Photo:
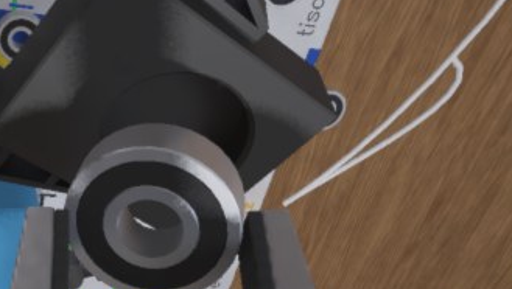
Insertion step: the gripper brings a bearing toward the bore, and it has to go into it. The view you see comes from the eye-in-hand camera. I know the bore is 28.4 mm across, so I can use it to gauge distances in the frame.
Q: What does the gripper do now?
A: Swing the bearing's back end 11.5 degrees to the right and 15.1 degrees away from the viewer, pivoting on its leading end. Move the bearing 4.2 mm to the right and 4.9 mm away from the viewer. Then push it straight in.
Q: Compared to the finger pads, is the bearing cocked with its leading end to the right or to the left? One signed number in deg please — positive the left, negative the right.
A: -13.8
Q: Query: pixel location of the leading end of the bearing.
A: [158, 202]
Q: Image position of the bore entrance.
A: [174, 141]
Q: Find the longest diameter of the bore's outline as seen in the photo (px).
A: 152
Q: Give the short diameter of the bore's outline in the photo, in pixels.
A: 118
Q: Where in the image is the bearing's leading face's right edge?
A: [244, 198]
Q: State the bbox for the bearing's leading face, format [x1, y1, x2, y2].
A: [76, 123, 244, 271]
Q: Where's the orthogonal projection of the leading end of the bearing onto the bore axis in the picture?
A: [186, 219]
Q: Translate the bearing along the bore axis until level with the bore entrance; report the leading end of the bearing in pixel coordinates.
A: [148, 124]
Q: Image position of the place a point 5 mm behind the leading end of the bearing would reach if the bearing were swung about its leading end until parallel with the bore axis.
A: [160, 223]
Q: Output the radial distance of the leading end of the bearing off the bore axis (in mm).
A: 6.4
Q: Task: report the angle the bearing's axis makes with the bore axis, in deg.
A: 18.9
